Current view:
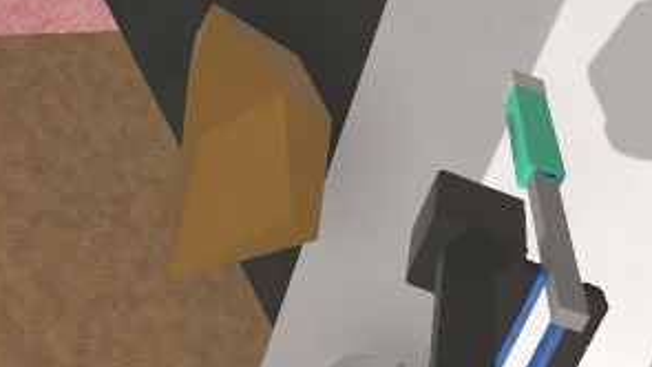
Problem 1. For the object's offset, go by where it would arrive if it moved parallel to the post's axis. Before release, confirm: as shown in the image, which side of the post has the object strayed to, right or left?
Left
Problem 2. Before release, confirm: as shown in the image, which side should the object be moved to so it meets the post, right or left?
Right
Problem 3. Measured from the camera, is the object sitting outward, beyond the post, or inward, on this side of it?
Inward
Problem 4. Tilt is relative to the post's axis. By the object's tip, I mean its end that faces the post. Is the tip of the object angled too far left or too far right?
Too far right
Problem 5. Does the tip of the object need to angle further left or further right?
Further left
